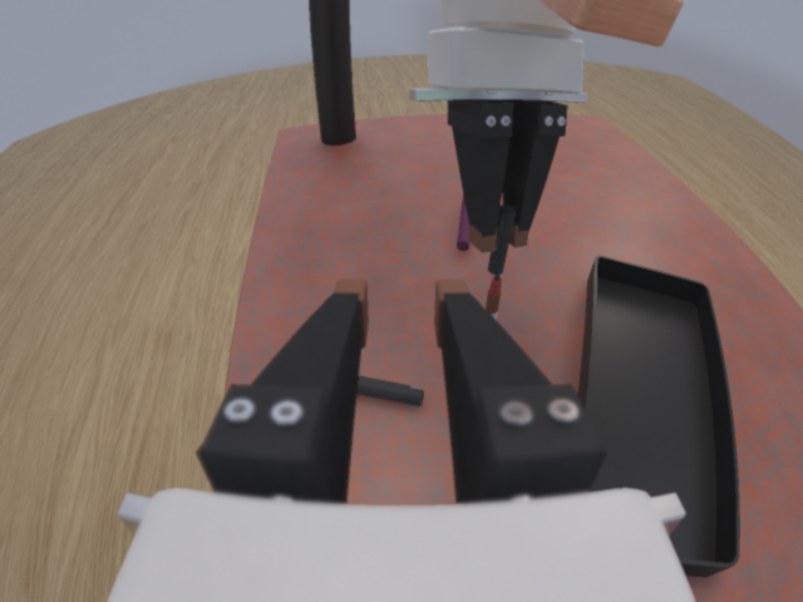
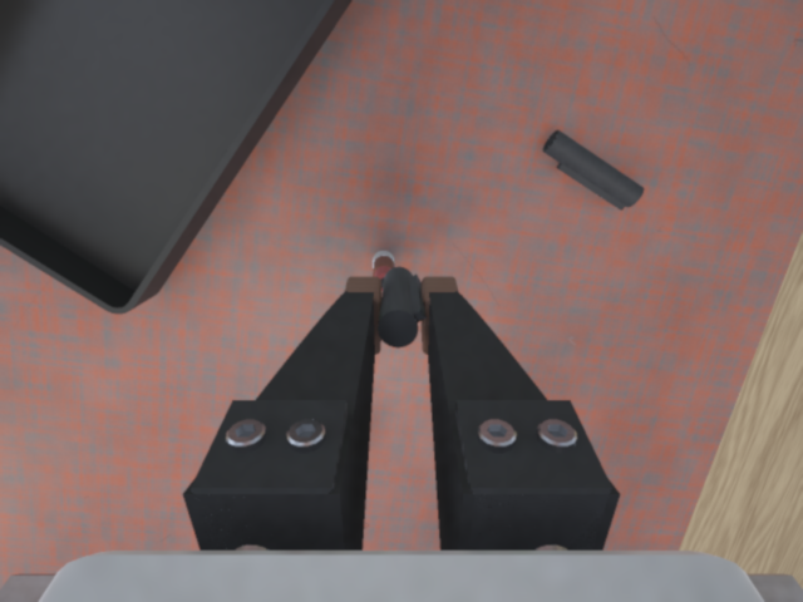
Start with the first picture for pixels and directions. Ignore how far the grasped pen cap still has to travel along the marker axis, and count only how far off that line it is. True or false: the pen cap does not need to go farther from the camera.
False
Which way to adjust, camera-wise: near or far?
Far.
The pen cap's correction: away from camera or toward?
Away from the camera.
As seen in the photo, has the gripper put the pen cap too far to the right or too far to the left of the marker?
It has put it too far to the left.
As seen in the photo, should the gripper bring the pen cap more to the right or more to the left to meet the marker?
It should bring it more to the right.
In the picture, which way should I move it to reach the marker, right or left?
right
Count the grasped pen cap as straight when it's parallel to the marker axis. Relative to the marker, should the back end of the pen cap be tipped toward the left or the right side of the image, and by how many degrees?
Toward the left side, 2 degrees
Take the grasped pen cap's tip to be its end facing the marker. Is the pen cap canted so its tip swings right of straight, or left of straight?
Left
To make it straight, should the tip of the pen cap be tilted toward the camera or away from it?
The tip should be tilted 3° away from the camera.
